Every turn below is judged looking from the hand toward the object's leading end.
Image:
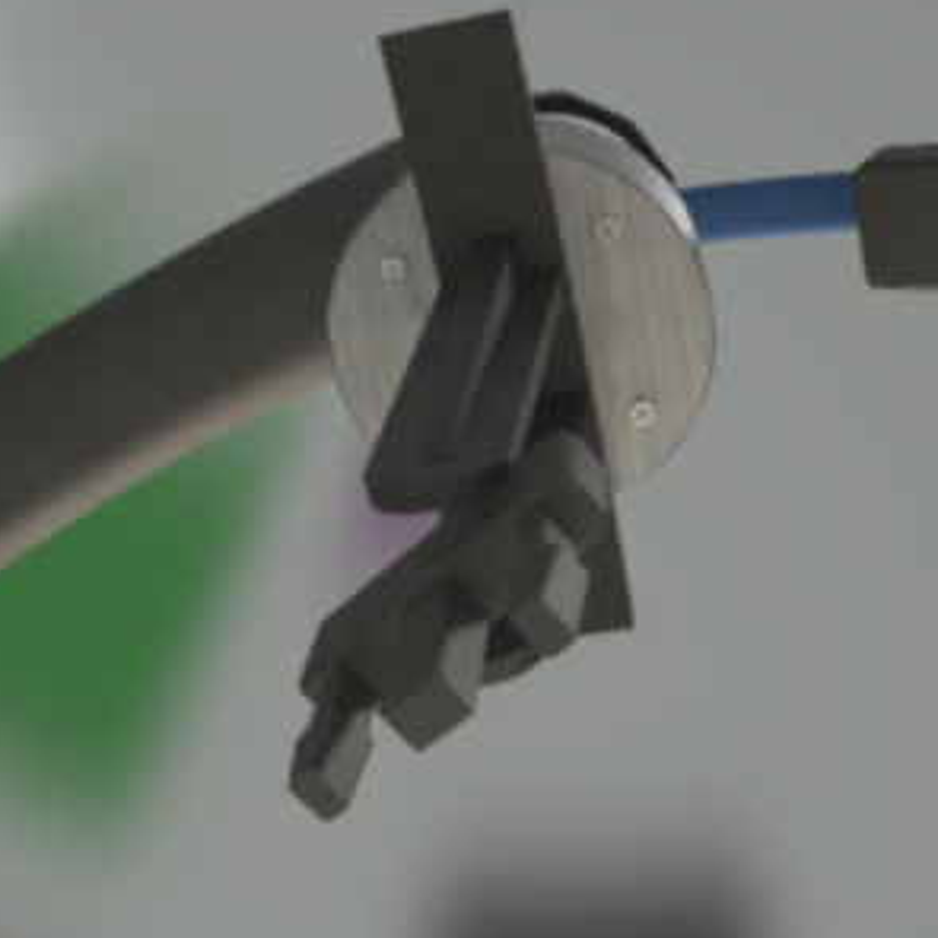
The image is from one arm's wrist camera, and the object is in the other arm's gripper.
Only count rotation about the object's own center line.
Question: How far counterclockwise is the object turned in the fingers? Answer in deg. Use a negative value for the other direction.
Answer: -30
